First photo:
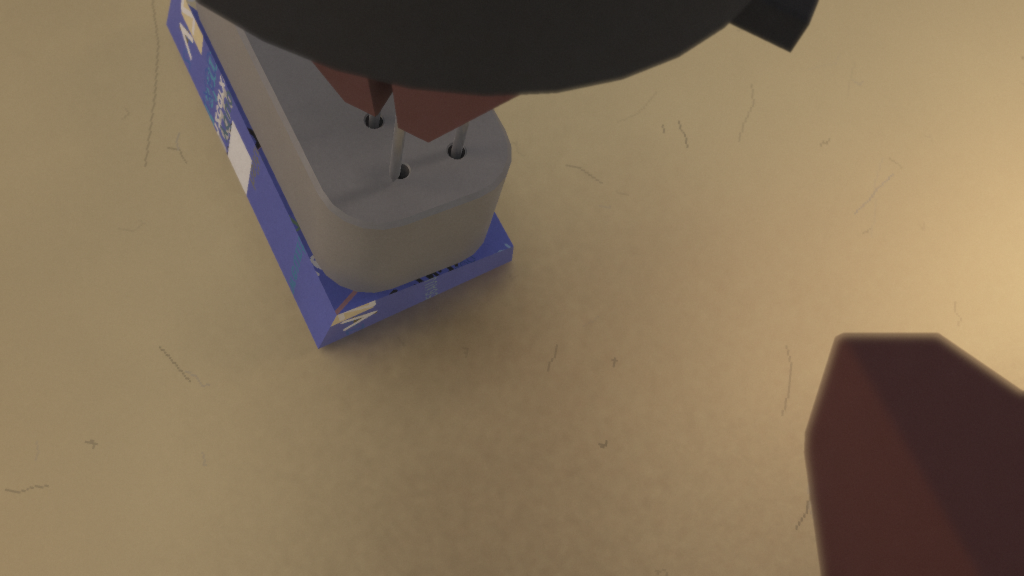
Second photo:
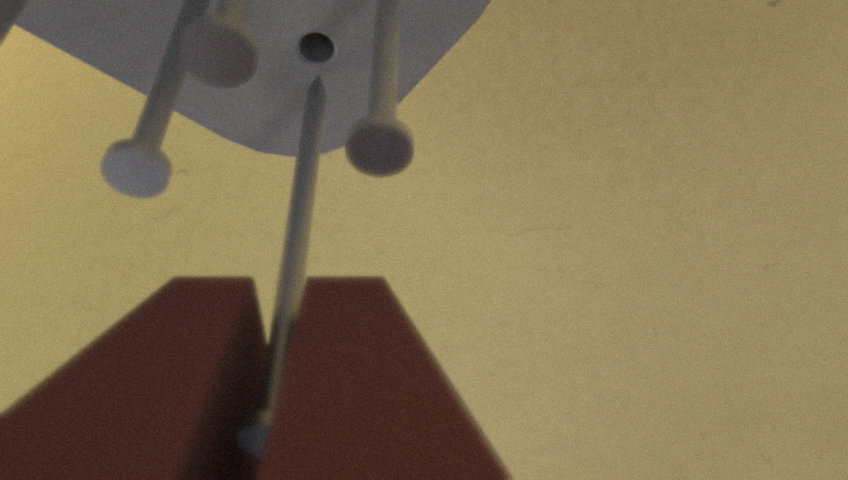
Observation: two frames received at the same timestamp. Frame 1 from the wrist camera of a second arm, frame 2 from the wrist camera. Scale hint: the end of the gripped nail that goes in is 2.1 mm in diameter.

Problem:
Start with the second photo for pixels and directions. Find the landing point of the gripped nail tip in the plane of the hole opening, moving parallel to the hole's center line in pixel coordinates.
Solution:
[318, 74]
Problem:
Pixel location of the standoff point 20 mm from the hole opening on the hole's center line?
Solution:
[294, 189]
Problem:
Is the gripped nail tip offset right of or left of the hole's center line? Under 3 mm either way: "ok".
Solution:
ok
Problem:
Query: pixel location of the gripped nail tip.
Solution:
[318, 75]
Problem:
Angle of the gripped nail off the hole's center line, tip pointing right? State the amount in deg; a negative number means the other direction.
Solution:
0
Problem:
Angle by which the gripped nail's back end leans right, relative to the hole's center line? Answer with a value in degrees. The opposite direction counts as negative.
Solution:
0
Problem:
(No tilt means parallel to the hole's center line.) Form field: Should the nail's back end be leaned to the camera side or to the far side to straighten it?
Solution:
The back end should be leaned 2° to the camera side.
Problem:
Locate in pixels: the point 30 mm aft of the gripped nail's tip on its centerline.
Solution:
[286, 318]
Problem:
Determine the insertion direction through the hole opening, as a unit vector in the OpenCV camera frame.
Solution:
[0.00, -0.72, 0.69]
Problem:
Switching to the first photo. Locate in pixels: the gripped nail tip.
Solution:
[393, 181]
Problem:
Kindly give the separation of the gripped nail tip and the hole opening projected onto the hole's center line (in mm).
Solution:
0.2 mm
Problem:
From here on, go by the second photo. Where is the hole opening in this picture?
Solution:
[316, 49]
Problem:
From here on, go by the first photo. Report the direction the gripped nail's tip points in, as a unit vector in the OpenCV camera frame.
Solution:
[-0.16, 0.39, 0.91]
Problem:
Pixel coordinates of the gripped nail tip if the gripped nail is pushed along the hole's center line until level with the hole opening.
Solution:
[393, 181]
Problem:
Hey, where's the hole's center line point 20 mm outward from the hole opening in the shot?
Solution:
[410, 111]
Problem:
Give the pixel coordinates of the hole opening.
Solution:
[400, 170]
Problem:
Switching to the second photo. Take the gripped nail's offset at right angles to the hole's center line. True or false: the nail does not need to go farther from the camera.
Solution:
True
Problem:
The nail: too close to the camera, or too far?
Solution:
Too far
